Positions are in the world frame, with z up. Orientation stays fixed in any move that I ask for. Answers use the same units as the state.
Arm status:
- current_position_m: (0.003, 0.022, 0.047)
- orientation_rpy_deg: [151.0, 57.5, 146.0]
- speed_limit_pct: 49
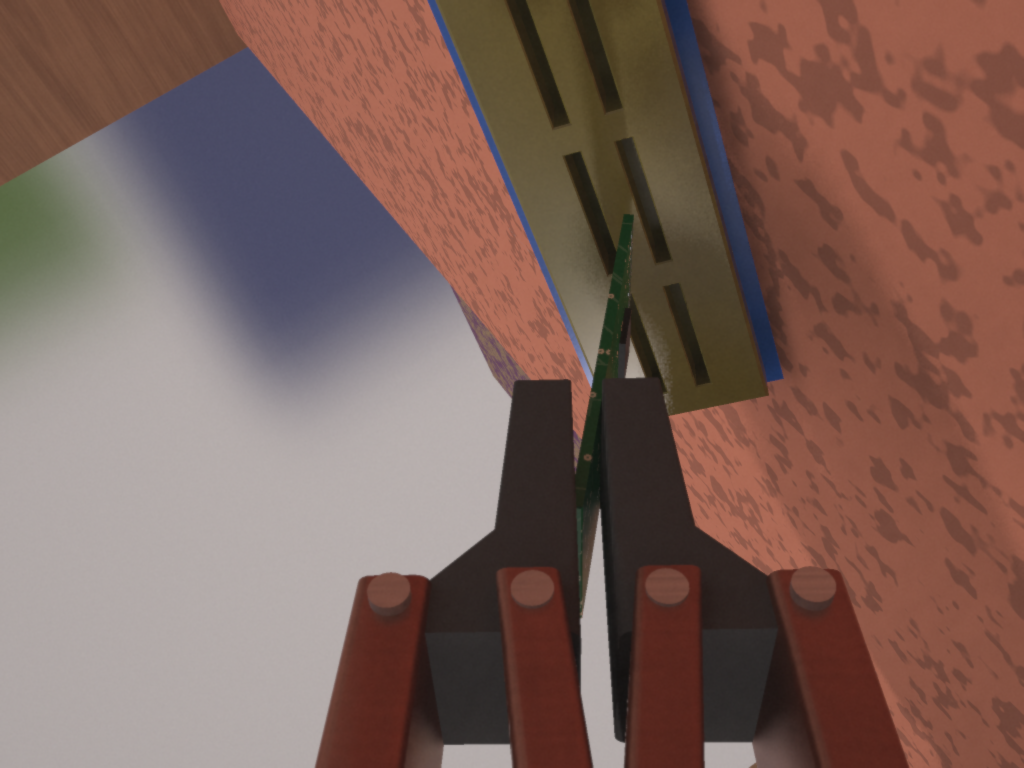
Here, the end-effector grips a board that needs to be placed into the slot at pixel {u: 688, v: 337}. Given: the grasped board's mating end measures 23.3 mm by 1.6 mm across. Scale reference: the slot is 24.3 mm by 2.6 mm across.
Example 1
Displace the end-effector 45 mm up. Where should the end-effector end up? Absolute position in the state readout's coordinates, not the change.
(0.003, 0.022, 0.092)
